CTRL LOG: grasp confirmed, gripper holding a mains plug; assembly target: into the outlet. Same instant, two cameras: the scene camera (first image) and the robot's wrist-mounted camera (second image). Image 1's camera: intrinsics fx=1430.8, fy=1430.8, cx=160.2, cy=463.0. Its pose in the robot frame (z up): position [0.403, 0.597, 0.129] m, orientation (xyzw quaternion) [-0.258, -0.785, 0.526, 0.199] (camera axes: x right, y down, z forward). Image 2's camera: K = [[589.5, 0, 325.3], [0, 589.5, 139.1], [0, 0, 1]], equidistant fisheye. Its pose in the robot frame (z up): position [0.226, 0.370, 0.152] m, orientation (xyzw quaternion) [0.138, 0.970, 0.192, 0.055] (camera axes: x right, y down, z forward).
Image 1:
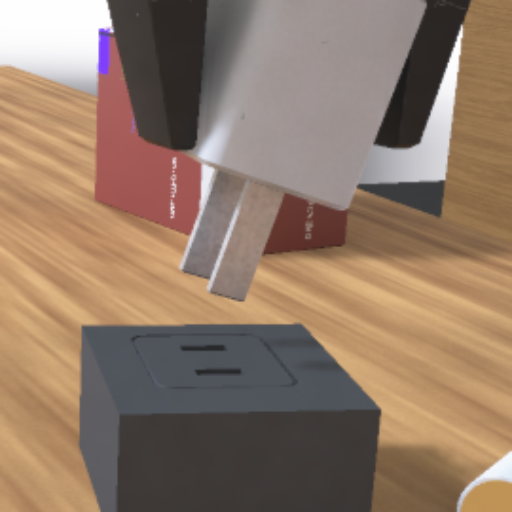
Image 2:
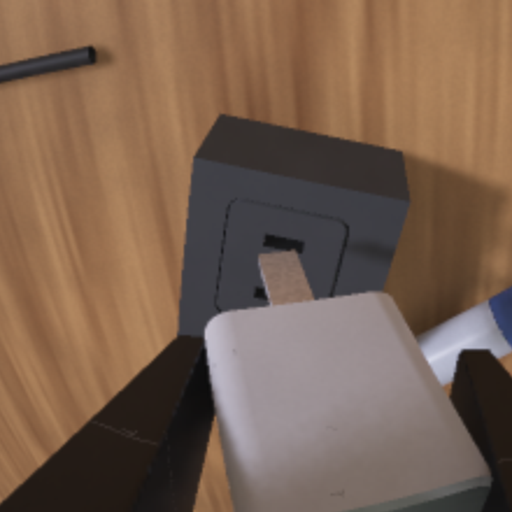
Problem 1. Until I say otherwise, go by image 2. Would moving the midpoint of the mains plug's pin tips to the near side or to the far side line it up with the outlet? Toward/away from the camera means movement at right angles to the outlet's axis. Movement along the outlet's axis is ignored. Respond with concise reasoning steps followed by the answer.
Image 2: tip at (276,284), outlet at (278,270)
Image 1: tip at (210,286), outlet at (211,359)
Let g be the gap along the axis, d the offset away from image 2's camera, and s the offset to the right in image 2
s ≈ 0.2 mm
In image 2 it looks 2.4 mm out along the axis: 0.59 g + 0.81 d = 2.4
In image 1 it looks 11.9 mm out along the axis: 0.95 g - 0.29 d + 0.06 s = 11.9
Solving: g = 11.0 mm, d = -5.0 mm
Answer: far side
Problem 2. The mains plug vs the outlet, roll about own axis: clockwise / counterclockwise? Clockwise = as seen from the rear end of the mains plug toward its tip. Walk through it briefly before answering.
Across its tip, its midline runs from (258,287) to (294,282)
Matched to the outlet, that would run from (258,284) to (294,285)
So it's rolled about 10° counterclockwise
Answer: counterclockwise
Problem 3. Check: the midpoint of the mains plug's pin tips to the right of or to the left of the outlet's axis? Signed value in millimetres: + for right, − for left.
0.2
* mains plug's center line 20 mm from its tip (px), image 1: (253,167)
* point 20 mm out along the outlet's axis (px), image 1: (218,237)
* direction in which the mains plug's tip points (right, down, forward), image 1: [-0.33, 0.90, 0.27]
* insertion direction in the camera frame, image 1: [-0.04, 0.93, 0.37]
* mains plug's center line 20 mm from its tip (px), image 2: (303,366)
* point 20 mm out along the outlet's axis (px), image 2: (263,340)
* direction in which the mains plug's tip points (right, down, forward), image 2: [-0.26, -0.40, 0.88]
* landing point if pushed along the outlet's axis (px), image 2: (284,250)
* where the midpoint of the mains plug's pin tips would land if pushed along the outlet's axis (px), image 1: (206,350)
